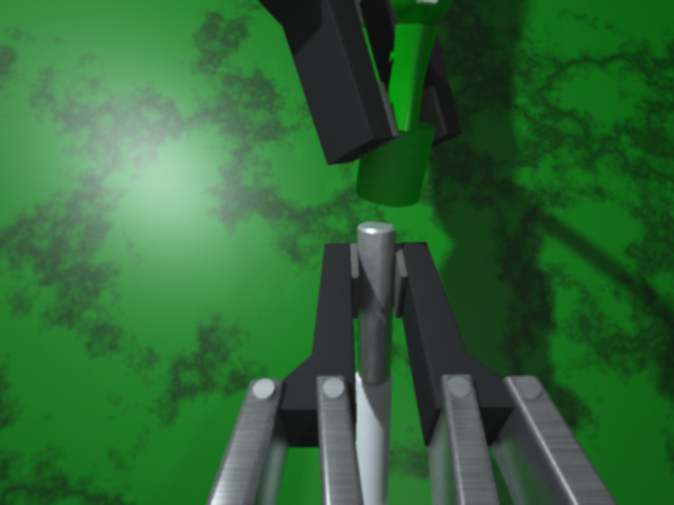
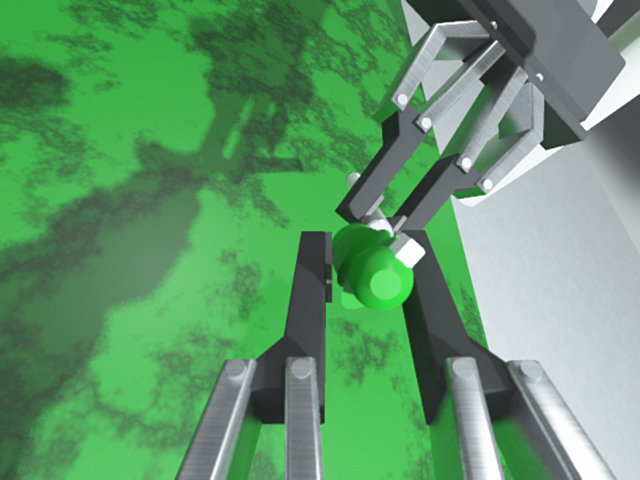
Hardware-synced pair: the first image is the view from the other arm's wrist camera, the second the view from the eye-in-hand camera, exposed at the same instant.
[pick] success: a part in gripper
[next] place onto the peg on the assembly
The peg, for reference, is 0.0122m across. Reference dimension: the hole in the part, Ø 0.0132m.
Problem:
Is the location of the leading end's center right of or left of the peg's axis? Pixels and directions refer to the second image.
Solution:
left

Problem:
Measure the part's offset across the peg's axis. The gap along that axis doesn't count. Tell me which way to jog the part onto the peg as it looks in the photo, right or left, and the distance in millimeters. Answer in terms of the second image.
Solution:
Right, 11 millimeters

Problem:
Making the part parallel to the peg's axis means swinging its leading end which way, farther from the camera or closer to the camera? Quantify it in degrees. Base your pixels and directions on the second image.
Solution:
closer, 11 degrees

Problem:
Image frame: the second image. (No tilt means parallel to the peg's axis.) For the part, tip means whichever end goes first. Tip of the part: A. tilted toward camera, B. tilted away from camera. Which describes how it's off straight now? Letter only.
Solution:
B
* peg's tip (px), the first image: [376, 225]
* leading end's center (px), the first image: [387, 194]
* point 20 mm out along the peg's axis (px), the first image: [377, 160]
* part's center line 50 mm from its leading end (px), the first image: [416, 20]
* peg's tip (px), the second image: [378, 234]
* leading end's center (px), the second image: [356, 249]
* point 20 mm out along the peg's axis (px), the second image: [385, 249]
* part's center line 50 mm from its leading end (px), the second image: [376, 273]
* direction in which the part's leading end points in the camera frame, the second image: [0.00, -0.10, 1.00]
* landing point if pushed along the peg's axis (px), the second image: [355, 243]
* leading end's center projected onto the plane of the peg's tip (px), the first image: [386, 217]

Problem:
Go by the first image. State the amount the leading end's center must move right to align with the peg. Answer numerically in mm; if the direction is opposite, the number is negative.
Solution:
-3
